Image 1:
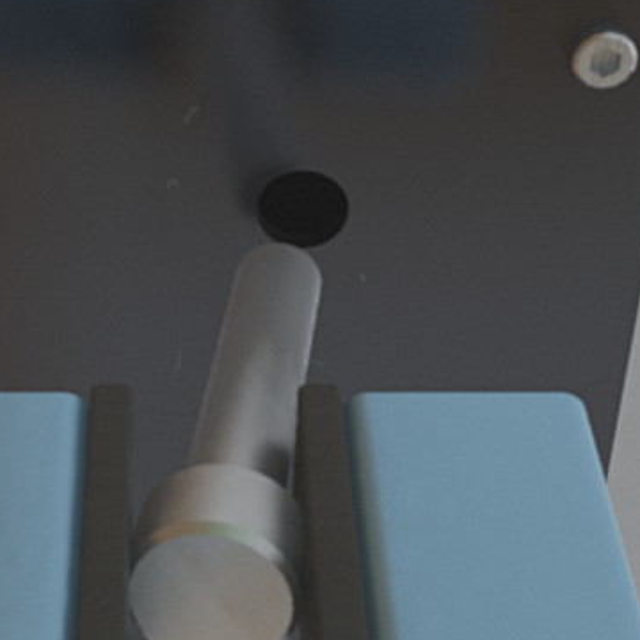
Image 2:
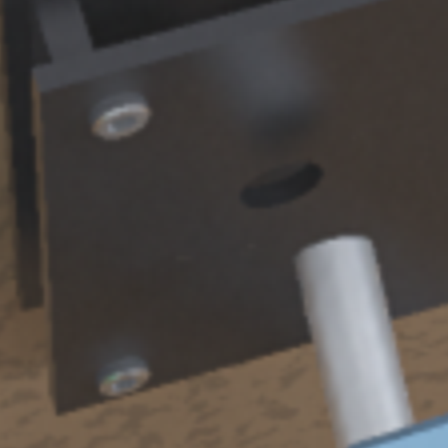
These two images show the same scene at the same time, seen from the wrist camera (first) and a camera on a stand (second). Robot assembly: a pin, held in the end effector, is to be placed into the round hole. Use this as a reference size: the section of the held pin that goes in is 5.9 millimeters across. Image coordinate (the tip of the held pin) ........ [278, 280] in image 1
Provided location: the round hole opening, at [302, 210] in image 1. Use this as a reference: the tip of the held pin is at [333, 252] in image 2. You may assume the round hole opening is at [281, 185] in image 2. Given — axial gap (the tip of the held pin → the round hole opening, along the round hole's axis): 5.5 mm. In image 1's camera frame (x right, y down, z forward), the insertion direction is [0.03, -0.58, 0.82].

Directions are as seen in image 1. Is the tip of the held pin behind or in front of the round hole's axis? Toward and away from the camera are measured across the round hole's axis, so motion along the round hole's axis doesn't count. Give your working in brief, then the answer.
Image 1: leading end at [278, 280], round hole at [302, 210]
Image 2: leading end at [333, 252], round hole at [281, 185]
Let g be the gap along the axis, d the offset away from image 1's camera, and s the offset to the right in image 1
s ≈ -1.9 mm
In image 1 it looks 4.8 mm out along the axis: 0.54 g + 0.84 d + 0.01 s = 4.8
In image 2 it looks 5.9 mm out along the axis: 0.91 g + 0.05 d - 0.41 s = 5.9
Solving: g = 5.5 mm, d = 2.2 mm
So: behind

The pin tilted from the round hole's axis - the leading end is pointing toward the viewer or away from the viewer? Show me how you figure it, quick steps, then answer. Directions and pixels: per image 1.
If it were straight, the pin would be seen about 35° from end-on
It's seen about 29° from end-on
Its back end leans 35 - 29 = 6° toward the viewer, so its leading end points away from the viewer
So: away

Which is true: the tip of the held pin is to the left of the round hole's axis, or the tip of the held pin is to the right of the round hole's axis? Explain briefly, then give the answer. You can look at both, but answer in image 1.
Leading end at [278, 280], round hole at [302, 210]
Gap along the axis ≈ 5.5 mm
Pushed straight in, it lands at [276, 236]
Its miss has a component of 26.9 px to the left
Scale that way ≈ 14.09 px/mm
Offset = 26.9 / 14.09 = 1.9 mm
So: left

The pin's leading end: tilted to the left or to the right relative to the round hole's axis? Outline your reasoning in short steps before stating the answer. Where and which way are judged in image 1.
Leading end at [278, 280]
30 mm back along its center line: [221, 545]
If it were straight, that would be at [288, 593]
The difference has a component of 63.7 px to the left
At about 18.27 px/mm, that's 63.7 / 18.27 = 3.5 mm
Its back end leans asin(3.5 / 30) = 7° that way, so its leading end points to the right
So: right
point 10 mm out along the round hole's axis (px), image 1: [307, 292]
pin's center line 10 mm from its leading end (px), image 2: [362, 380]
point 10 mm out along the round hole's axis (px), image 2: [324, 303]
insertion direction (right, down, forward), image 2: [-0.28, -0.81, 0.52]
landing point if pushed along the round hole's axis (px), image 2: [309, 187]
